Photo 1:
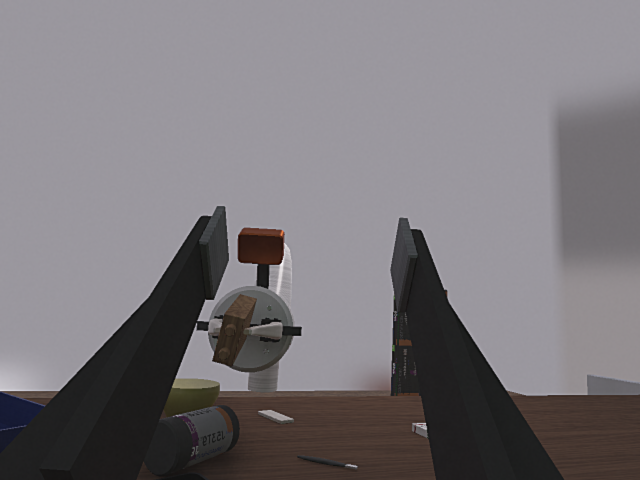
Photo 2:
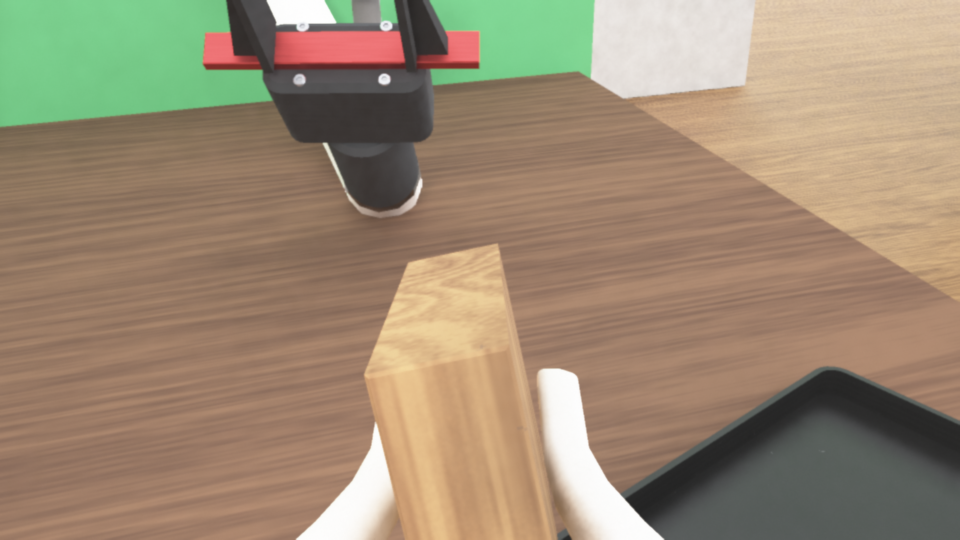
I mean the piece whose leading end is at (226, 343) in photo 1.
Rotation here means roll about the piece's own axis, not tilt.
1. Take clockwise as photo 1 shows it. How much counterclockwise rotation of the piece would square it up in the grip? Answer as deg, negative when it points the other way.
+12
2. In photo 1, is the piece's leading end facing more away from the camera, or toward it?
toward
